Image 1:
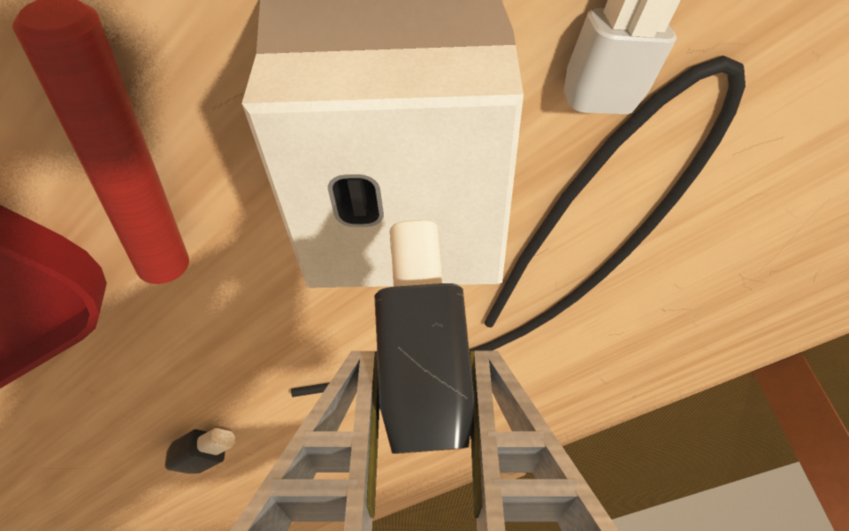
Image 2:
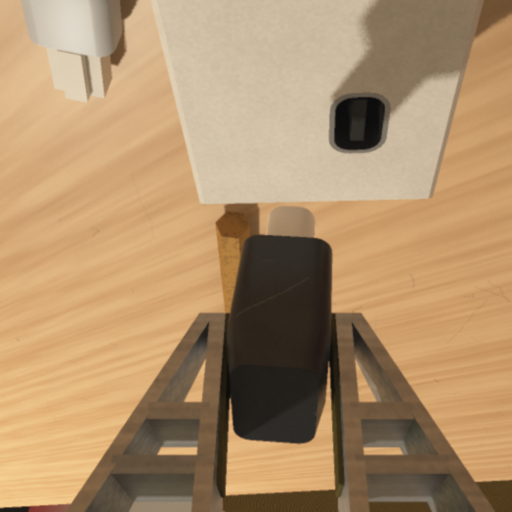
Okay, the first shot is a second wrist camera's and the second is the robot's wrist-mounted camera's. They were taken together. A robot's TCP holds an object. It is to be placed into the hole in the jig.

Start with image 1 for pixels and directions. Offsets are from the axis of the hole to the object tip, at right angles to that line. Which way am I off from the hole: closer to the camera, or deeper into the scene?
Closer to the camera.
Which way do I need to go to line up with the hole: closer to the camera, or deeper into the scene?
Deeper into the scene.
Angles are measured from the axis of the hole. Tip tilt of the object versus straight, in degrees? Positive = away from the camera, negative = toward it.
-18°
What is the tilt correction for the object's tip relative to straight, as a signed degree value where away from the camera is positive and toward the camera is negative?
+18°
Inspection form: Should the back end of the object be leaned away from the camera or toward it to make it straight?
The back end should be leaned 18° toward the camera.
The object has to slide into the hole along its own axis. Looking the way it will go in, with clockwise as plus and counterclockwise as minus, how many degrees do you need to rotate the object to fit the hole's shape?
-2°
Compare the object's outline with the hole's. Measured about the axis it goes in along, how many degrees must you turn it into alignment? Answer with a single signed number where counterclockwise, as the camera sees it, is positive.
+2 degrees
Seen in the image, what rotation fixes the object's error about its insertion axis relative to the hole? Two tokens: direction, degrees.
anticlockwise 2
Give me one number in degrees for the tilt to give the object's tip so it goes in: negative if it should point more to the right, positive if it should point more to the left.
-6°
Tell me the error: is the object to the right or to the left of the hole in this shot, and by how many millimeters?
To the right, 10.3 millimeters
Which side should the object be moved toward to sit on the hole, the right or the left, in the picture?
left
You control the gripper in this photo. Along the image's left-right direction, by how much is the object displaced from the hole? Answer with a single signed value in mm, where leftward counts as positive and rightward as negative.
-10.3 mm
